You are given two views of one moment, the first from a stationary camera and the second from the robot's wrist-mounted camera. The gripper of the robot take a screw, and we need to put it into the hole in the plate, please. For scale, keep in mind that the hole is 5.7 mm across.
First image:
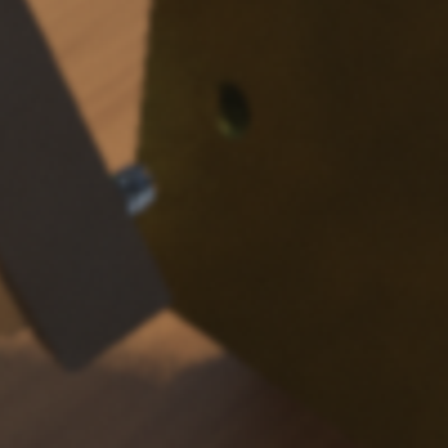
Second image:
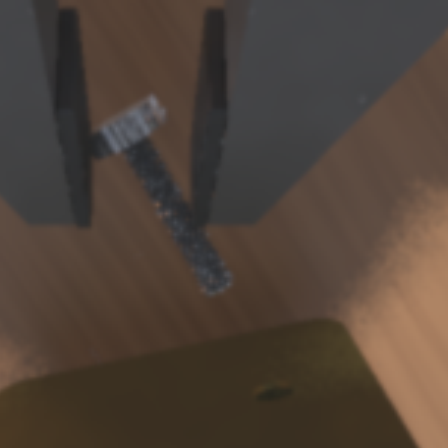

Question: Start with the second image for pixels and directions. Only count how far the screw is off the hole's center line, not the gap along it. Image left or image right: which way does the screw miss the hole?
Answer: Image left
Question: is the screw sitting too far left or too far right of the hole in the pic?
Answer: too far left
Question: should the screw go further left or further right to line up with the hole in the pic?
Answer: further right
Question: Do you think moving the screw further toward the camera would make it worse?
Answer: No
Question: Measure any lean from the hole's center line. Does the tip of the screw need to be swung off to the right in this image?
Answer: No.
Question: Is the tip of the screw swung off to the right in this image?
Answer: Yes.
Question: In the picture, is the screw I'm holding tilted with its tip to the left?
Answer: No
